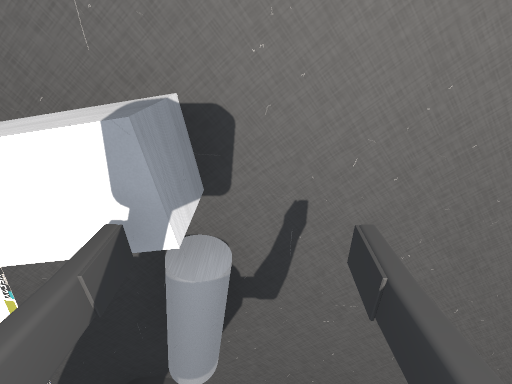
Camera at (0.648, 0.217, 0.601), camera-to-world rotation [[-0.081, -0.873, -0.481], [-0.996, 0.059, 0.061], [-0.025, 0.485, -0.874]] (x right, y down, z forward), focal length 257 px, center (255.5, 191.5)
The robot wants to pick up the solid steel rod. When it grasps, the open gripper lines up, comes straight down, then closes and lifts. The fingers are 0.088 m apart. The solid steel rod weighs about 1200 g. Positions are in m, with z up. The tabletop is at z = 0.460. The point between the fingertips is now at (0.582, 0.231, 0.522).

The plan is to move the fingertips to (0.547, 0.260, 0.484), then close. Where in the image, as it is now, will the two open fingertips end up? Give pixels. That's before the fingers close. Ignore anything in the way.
(130, 249) and (276, 249)

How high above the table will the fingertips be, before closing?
0.024 m

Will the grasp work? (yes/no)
no

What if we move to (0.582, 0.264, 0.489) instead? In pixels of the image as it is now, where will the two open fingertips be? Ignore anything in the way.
(95, 204) and (264, 204)

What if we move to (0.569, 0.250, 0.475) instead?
(141, 208) and (290, 208)

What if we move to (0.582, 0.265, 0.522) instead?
(49, 247) and (264, 248)
